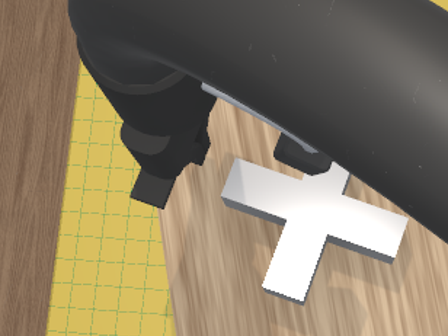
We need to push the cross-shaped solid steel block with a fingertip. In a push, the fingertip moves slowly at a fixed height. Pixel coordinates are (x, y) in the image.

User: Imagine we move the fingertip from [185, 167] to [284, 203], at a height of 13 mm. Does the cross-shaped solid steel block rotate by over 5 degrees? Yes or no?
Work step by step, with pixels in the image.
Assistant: In the image, it goes mostly right.
The center of mass is at [314, 211].
The push's line passes through the center of mass.
Pushing right, through the center of mass, slides it with almost no turn.
Answer: No
